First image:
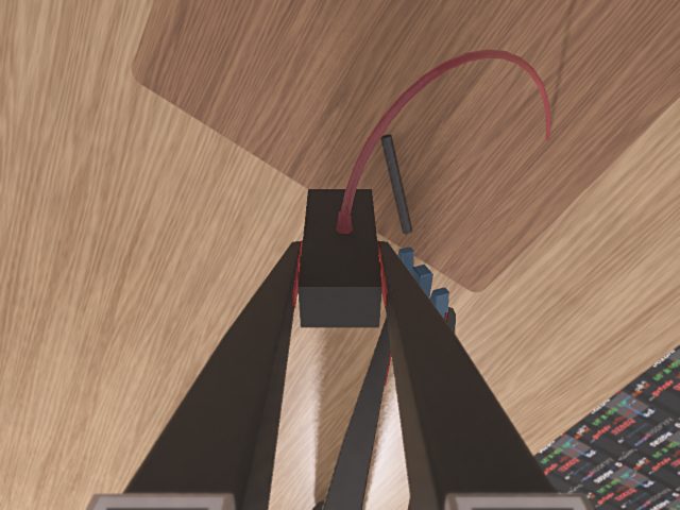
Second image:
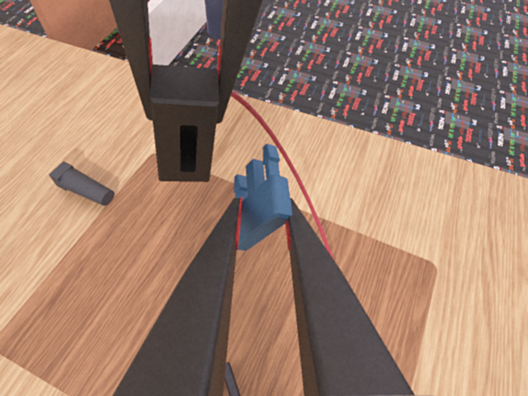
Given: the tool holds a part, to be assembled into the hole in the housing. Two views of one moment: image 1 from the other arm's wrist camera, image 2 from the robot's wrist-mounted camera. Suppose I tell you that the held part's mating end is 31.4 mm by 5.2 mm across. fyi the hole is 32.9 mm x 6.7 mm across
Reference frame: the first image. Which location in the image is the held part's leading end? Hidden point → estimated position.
[422, 269]
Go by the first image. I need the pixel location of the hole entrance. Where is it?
[344, 270]
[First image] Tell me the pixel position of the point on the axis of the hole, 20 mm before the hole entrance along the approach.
[343, 312]
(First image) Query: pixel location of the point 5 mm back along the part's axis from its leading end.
[421, 280]
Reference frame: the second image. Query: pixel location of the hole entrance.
[188, 150]
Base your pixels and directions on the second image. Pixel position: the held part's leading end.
[254, 162]
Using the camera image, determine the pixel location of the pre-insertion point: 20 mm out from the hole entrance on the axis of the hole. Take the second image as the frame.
[188, 193]
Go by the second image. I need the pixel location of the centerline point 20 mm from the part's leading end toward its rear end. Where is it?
[257, 203]
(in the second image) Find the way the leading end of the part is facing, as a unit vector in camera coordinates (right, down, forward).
[-0.08, -0.88, 0.47]
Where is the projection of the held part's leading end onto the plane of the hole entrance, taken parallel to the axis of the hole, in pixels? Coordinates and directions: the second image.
[253, 157]
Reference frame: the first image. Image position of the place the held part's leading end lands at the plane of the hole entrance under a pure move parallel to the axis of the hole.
[423, 264]
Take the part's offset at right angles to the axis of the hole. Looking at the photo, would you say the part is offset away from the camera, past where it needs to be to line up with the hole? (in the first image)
Yes
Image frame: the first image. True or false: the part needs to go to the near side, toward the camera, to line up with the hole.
True
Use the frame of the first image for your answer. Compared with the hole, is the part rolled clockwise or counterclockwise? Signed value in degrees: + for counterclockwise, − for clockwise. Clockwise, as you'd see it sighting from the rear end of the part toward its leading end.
-21
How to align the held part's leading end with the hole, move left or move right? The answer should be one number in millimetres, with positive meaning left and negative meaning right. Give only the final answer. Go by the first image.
27.2
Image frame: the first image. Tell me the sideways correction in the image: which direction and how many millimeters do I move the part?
Left, 27.2 mm
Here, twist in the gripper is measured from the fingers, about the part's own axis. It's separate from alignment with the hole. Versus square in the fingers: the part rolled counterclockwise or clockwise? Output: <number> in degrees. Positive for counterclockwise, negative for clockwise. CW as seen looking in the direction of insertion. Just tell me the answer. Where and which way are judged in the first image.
-31
